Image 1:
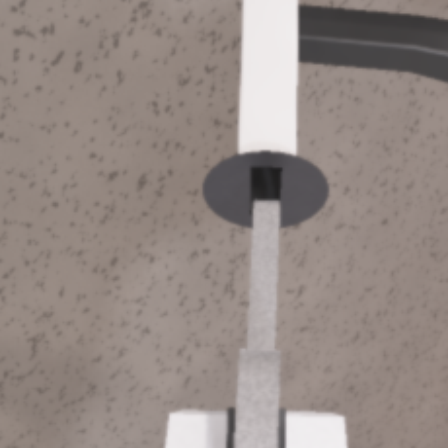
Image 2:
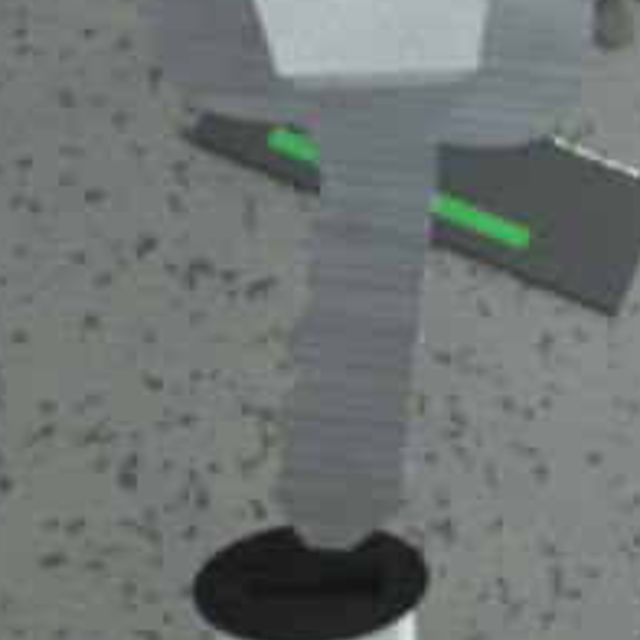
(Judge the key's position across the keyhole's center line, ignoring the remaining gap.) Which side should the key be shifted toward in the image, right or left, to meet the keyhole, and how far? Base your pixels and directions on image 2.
Left, 1.2 mm

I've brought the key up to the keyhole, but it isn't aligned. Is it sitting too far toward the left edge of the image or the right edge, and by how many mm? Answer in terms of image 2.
The right edge, 1.2 mm

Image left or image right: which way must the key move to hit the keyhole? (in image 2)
Image left

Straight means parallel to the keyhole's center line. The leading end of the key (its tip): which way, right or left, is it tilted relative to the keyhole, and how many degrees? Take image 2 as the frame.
Left, 7°

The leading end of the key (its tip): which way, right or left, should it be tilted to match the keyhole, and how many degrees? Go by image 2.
Right, 7°

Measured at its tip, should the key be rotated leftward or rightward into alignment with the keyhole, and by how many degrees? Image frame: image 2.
Rightward, 7°
